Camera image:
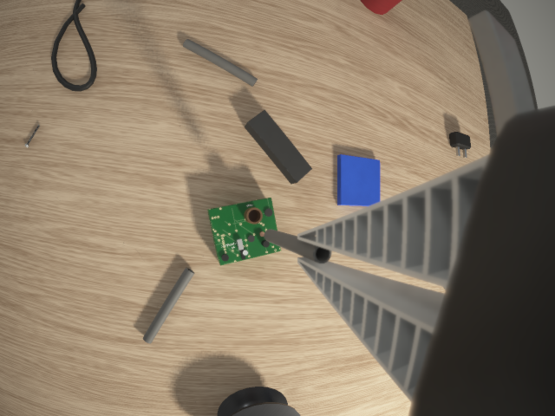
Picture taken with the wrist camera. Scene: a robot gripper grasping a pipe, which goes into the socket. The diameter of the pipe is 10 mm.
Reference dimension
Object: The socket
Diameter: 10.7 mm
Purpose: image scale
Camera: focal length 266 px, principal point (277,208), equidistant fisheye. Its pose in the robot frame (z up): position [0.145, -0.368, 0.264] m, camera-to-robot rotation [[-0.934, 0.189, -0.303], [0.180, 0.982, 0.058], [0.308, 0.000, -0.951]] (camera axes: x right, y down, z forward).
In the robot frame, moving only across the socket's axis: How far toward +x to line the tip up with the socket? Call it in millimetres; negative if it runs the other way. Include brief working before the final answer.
Move to the right ≈ -7.8 mm, along [-0.98, 0.19, 0.00]
Move toward the bottom of the picture ≈ -14.8 mm, along [0.19, 0.98, 0.00]
x: -7.8 × -0.98 + -14.8 × 0.19 = 4.8 mm
Answer: 4.8
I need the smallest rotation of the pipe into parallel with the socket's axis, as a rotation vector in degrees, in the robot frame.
[0, 0, 0]
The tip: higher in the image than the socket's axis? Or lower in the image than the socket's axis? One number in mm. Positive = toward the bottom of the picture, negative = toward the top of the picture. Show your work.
Tip at (270,235), socket at (254,215)
Gap along the axis ≈ 20.4 mm
Pushed straight in, it lands at (263,233)
Its miss has a component of 17.4 px toward the bottom of the picture
Scale that way ≈ 1.17 px/mm
Offset = 17.4 / 1.17 = 14.9 mm
Answer: 14.9
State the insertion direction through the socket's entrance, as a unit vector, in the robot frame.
[0.00, 0.00, -1.00]
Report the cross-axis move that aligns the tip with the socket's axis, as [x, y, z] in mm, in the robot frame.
[4.8, -16.0, 0.0]
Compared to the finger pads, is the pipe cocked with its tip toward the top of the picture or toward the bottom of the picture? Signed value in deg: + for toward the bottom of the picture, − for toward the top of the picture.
0
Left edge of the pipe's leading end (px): (264,235)
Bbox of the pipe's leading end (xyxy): [264, 229, 276, 241]
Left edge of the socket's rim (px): (248,215)
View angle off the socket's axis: 13°
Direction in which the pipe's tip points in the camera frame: [-0.31, 0.00, 0.95]
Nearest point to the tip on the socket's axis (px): (260,216)
